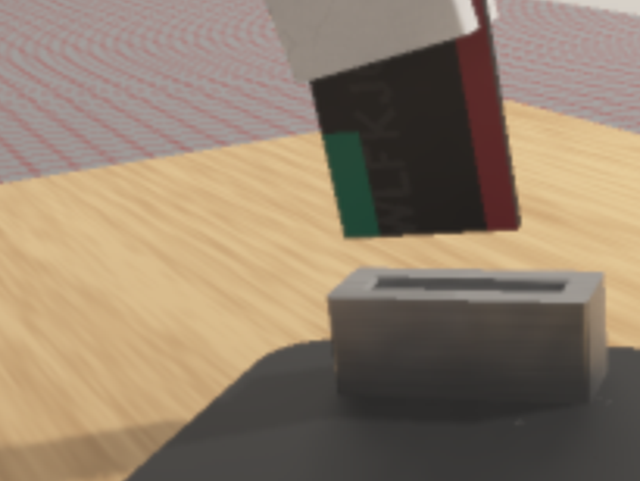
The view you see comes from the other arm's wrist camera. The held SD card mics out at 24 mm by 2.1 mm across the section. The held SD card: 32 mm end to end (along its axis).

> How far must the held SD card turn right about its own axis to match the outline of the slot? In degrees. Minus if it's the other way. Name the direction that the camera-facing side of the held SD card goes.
0.0
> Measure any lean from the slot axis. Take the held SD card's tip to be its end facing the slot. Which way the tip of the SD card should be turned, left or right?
It should be turned to the left.
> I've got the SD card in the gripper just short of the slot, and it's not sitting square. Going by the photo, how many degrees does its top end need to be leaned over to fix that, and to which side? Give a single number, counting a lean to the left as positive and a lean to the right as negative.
-5.5°
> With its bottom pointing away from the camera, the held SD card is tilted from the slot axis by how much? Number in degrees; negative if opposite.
+5.6
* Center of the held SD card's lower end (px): [432, 232]
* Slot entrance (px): [466, 284]
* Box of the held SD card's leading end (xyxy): [344, 224, 522, 240]
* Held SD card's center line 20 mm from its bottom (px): [404, 83]
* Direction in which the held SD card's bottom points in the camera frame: [0.14, 0.87, 0.48]
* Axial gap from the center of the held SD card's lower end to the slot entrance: 7.0 mm
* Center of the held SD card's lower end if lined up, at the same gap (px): [462, 233]
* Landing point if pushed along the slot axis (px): [436, 283]
